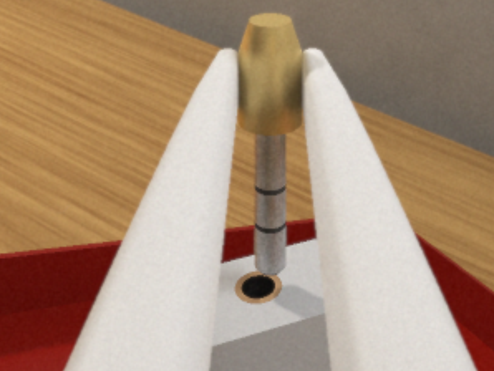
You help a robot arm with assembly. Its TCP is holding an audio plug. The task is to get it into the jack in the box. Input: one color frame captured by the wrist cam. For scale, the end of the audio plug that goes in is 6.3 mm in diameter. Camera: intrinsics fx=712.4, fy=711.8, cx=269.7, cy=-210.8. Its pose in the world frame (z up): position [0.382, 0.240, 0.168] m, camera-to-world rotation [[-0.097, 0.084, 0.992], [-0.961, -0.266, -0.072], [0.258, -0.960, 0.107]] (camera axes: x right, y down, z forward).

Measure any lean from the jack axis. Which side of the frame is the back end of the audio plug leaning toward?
Right
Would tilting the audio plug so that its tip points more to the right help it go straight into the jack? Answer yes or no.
yes
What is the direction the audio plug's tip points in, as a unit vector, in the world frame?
[0.08, -0.27, -0.96]
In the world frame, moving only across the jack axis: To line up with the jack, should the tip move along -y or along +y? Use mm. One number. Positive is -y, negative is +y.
-2
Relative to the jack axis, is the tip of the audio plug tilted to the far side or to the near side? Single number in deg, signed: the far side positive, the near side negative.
+1
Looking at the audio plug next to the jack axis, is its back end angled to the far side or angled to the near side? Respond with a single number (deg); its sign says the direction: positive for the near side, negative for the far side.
+1
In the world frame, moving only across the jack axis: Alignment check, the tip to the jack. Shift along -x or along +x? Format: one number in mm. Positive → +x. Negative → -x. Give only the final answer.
0
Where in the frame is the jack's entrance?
(258, 286)
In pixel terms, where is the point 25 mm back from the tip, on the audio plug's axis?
(270, 144)
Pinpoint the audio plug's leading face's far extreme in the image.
(269, 261)
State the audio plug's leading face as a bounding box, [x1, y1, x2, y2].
[259, 261, 281, 275]
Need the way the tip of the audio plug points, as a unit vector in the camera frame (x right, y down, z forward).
[0.00, 1.00, 0.00]
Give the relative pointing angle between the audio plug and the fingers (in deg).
90
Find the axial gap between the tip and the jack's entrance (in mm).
4
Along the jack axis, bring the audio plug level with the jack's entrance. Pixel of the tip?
(271, 286)
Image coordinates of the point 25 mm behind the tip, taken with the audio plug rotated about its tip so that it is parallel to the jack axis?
(262, 144)
